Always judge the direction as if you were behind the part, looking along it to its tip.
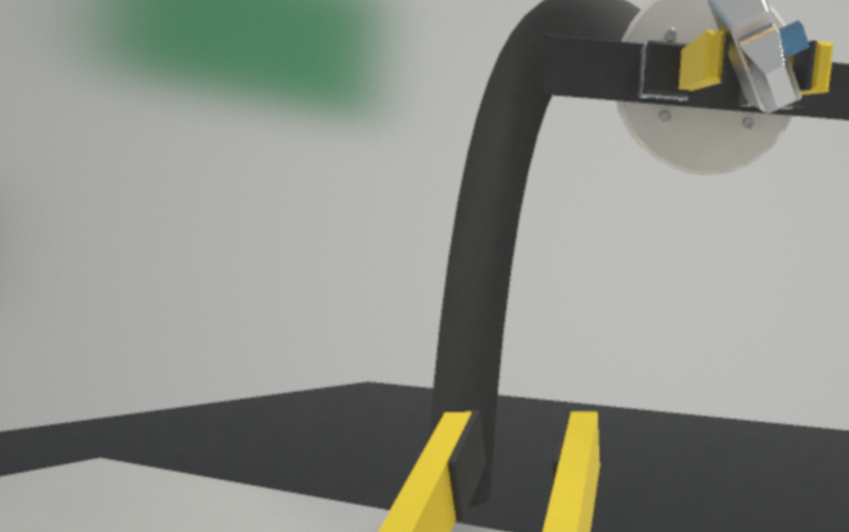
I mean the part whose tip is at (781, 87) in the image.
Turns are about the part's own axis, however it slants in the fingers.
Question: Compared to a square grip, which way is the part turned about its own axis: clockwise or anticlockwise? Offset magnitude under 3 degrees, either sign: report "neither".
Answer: Clockwise
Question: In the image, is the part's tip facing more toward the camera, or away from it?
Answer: Toward
